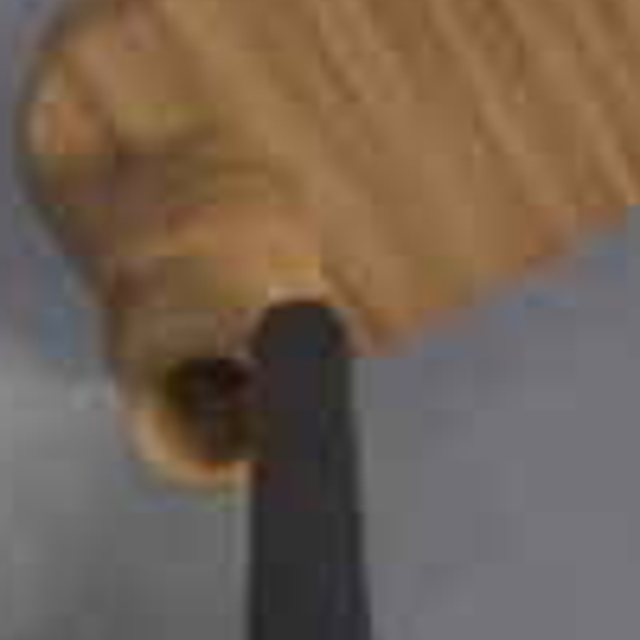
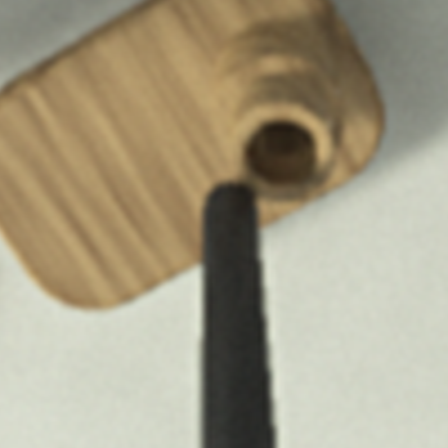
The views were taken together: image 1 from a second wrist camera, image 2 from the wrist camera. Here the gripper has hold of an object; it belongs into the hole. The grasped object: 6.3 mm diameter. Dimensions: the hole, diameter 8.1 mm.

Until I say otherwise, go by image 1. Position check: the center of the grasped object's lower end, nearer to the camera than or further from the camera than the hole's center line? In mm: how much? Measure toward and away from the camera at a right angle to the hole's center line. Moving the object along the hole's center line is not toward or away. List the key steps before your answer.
Image 1: tip at (300, 342), hole at (211, 415)
Image 2: tip at (230, 206), hole at (283, 154)
Let g be the gap along the axis, d the offset away from image 1's camera, and s the offset to the right in image 1
s ≈ 5.9 mm
In image 1 it looks -4.8 mm out along the axis: 0.42 g + 0.91 d - 0.04 s = -4.8
In image 2 it looks 5.1 mm out along the axis: 0.3 g - 0.95 d - 0.11 s = 5.1
Solving: g = 1.3 mm, d = -5.6 mm
So: nearer, 5.6 mm
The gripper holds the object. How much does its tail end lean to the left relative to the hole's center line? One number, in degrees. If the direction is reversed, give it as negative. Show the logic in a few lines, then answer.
Tip at (300, 342)
30 mm back along its center line: (307, 550)
If it were straight, that would be at (313, 564)
The difference has a component of 5.6 px to the left
At about 18.73 px/mm, that's 5.6 / 18.73 = 0.3 mm
Its tail end leans asin(0.3 / 30) = 1° that way, so its tip points to the right
So: 1
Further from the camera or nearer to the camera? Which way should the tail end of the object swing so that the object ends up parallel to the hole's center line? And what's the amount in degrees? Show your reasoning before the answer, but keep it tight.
Tip at (300, 342)
30 mm back along its center line: (307, 550)
If it were straight, that would be at (313, 564)
The difference has a component of 14.8 px nearer to the camera
At about 16.5 px/mm, that's 14.8 / 16.5 = 0.9 mm
Its tail end leans asin(0.9 / 30) = 2° that way, so its tip points further from the camera
So: further, 2°
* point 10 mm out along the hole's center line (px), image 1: (209, 483)
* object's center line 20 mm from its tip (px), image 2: (233, 279)
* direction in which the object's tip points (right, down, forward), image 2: [-0.02, -0.43, 0.90]
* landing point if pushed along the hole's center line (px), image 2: (230, 202)
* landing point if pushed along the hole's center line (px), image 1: (300, 334)
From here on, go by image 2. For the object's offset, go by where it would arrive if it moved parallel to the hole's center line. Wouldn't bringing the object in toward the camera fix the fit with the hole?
Yes
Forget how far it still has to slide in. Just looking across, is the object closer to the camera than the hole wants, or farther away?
farther away
